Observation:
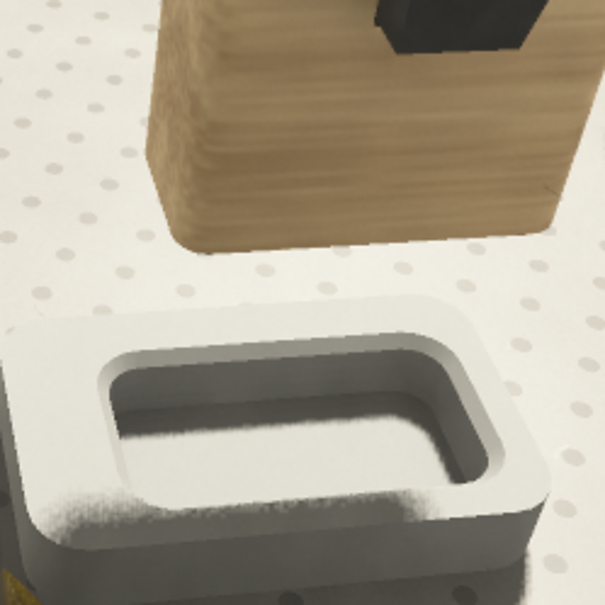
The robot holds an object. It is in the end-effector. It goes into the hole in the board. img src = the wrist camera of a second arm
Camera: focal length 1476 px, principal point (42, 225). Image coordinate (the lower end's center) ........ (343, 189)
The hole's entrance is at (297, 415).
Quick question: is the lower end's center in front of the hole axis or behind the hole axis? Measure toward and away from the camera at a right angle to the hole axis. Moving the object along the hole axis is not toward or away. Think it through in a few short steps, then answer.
Lower end at (343, 189), hole at (297, 415)
Gap along the axis ≈ 43.4 mm
Pushed straight in, it lands at (294, 407)
Its miss has a component of 7.3 px away from the viewer
Scale that way ≈ 4.55 px/mm
Offset = 7.3 / 4.55 = 1.6 mm
Final answer: behind
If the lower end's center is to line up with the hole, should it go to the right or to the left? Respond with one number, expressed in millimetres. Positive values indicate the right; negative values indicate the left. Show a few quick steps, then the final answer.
Lower end at (343, 189), hole at (297, 415)
Gap along the axis ≈ 43.4 mm
Pushed straight in, it lands at (294, 407)
Its miss has a component of 4.4 px to the left
Scale that way ≈ 6.52 px/mm
Offset = 4.4 / 6.52 = 0.7 mm
Final answer: 0.7
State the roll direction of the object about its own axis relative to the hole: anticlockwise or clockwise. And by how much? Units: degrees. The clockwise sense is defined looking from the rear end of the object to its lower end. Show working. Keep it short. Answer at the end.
Across its lower end, its midline runs from (163, 199) to (517, 179)
Matched to the hole, that would run from (163, 199) to (517, 179)
So it's rolled about 0°
Final answer: 0°
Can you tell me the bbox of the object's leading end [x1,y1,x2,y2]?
[146, 129, 552, 256]
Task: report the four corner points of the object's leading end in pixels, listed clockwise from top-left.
(146, 147), (486, 129), (552, 233), (182, 256)
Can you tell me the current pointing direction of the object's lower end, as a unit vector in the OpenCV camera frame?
[-0.05, 0.77, 0.64]
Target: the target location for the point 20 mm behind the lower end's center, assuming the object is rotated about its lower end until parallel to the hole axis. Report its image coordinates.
(370, 67)
